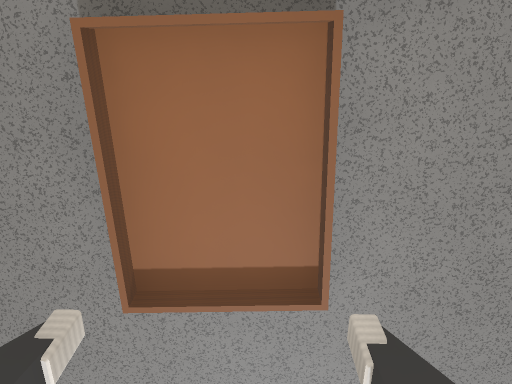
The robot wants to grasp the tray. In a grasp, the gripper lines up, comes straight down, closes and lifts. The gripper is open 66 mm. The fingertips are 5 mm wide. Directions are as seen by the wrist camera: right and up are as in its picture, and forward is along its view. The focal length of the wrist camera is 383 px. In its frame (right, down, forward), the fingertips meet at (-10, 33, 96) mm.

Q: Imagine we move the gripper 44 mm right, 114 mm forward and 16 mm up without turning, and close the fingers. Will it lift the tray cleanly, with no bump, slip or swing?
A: Yes

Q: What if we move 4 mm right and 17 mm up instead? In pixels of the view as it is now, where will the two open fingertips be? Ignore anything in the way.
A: (99, 255) and (363, 259)

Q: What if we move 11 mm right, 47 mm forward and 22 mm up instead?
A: (169, 220) and (347, 223)

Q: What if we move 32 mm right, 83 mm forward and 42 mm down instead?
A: (232, 352) and (373, 354)

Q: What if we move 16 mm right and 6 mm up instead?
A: (146, 296) and (410, 300)
